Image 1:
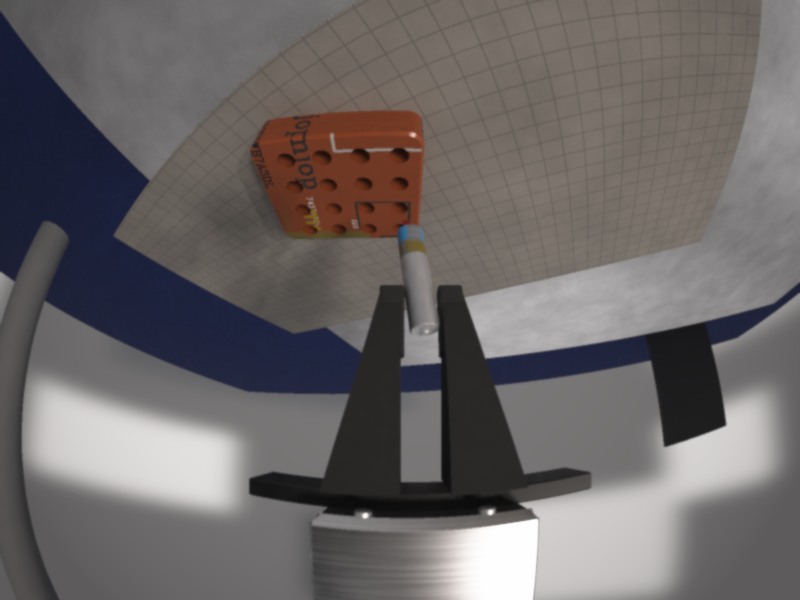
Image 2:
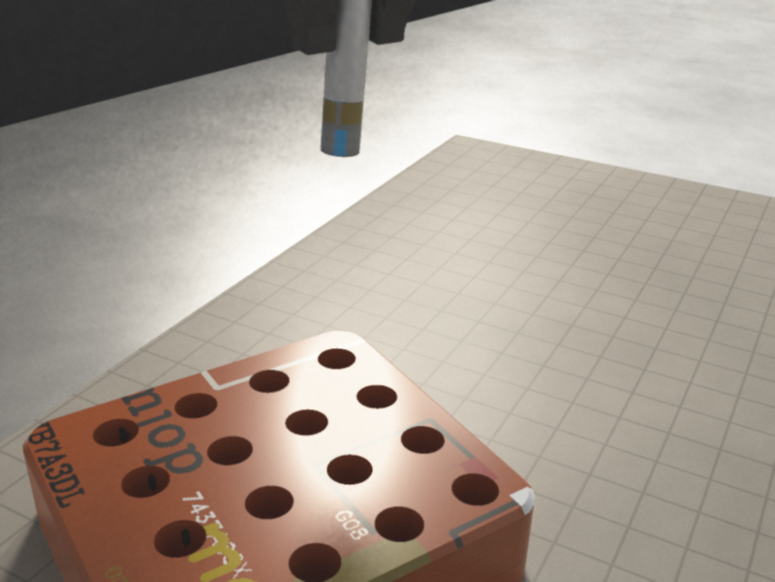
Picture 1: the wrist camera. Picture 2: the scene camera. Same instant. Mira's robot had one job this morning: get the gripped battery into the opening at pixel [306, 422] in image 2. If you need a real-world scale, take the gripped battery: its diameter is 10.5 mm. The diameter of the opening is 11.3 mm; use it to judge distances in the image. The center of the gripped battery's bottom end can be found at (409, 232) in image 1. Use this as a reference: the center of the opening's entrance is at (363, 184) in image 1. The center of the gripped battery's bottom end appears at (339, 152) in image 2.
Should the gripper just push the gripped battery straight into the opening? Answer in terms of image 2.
Not yet. Swing the gripped battery's rear end 4° to the left and 6° toward the viewer, pivoting on its tip. Shift the gripped battery 9.6 mm to the left and 37.4 mm toward the viewer. Then push it straight in.
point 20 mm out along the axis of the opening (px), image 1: (360, 208)
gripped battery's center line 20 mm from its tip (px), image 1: (415, 272)
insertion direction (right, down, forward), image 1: [0.00, -0.89, 0.46]
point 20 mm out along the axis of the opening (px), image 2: (305, 357)
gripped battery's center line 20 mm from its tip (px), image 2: (345, 75)
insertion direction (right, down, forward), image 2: [-0.02, 0.87, 0.49]
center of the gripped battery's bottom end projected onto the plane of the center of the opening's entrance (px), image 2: (340, 343)
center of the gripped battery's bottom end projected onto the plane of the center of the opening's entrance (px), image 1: (408, 146)
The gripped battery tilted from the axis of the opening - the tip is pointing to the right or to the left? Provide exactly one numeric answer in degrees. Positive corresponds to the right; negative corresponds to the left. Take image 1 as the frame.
-6
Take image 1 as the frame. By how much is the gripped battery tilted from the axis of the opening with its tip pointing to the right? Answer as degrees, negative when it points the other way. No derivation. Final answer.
-6
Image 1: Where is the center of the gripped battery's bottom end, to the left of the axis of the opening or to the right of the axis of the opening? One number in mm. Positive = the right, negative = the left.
24.0
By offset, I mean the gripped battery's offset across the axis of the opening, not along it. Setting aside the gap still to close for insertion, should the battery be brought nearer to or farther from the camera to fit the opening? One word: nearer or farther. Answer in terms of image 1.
farther
